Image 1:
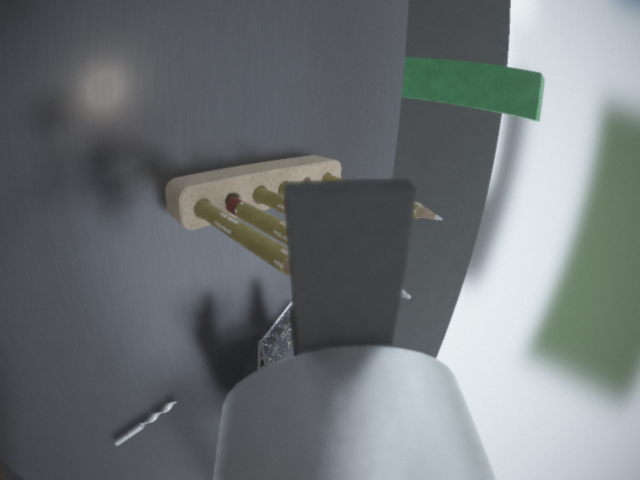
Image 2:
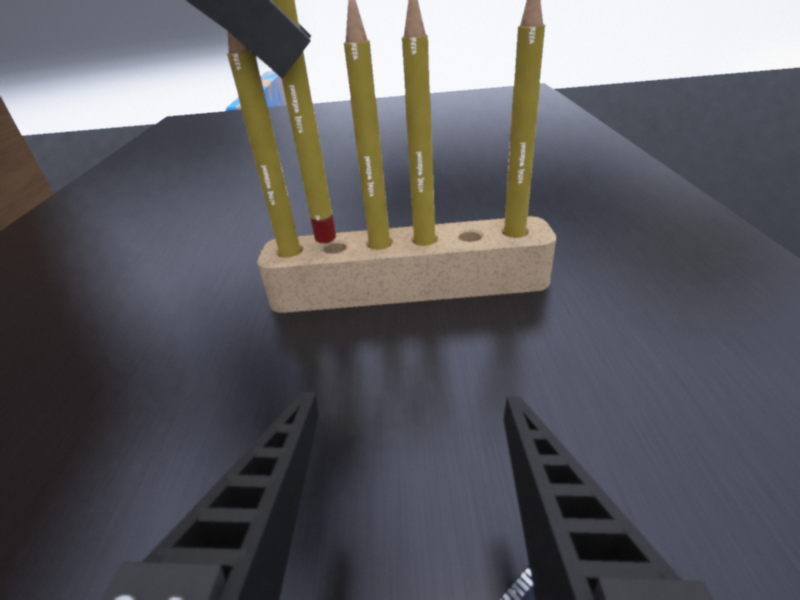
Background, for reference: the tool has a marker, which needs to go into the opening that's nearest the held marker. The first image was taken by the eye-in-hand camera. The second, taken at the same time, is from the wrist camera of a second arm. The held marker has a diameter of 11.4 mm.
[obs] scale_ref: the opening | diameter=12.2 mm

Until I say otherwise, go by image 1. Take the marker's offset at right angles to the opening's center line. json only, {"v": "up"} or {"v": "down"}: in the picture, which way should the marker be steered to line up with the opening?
{"v": "up"}

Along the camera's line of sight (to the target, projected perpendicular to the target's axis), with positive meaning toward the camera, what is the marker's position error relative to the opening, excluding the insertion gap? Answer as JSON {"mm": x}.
{"mm": 2.9}

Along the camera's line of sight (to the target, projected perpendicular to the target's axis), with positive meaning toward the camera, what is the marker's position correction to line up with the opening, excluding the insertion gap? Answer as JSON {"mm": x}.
{"mm": -2.9}

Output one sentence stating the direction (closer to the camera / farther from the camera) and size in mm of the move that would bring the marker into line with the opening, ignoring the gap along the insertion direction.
Move it 2.9 mm farther from the camera.
